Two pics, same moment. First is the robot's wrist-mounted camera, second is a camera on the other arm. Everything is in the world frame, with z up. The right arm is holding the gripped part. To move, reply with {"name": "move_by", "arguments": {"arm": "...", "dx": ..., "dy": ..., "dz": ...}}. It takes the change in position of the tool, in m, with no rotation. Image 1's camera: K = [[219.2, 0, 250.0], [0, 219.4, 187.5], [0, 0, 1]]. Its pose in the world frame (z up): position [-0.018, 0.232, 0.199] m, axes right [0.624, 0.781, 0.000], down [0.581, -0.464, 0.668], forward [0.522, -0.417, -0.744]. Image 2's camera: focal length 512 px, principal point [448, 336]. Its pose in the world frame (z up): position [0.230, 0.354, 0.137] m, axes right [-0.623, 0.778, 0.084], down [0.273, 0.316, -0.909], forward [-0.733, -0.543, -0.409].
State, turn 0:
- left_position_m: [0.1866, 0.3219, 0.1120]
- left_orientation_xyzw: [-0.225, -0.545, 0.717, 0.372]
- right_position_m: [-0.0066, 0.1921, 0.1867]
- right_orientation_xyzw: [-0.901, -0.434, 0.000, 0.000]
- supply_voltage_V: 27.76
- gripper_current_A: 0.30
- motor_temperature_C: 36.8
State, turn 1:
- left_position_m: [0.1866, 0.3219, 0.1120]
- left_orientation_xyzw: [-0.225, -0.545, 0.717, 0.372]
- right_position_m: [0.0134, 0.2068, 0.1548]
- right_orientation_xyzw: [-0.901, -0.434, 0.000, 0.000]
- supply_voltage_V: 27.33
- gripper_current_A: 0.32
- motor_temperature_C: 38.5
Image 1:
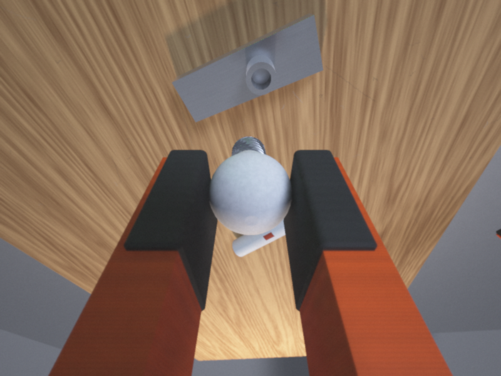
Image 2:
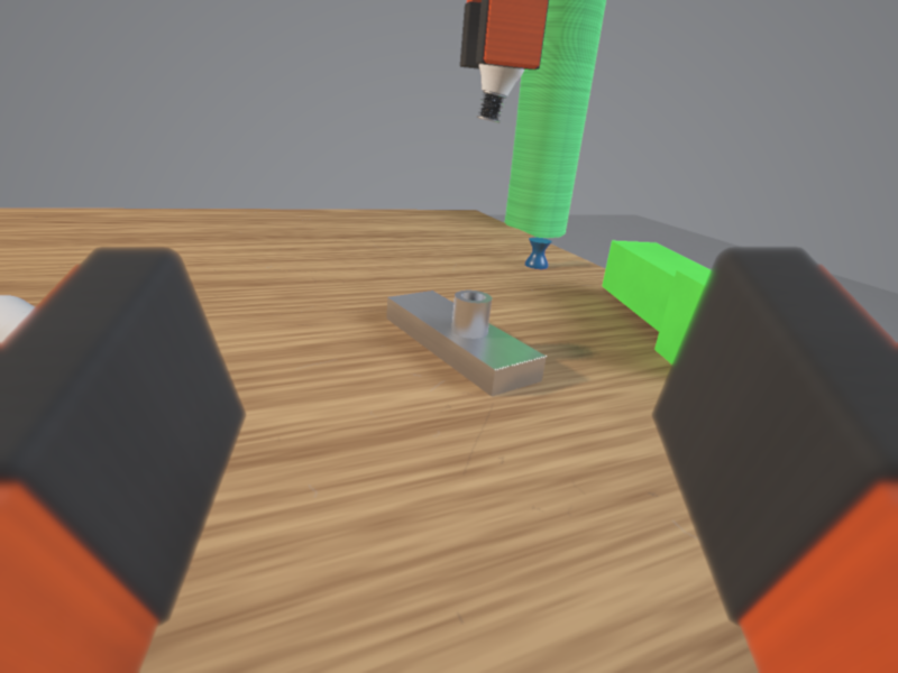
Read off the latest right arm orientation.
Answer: [-0.901, -0.434, 0.000, 0.000]
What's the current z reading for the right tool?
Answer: 0.1548
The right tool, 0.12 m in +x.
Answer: {"name": "move_by", "arguments": {"arm": "right", "dx": 0.1200, "dy": 0.0000, "dz": 0.0000}}
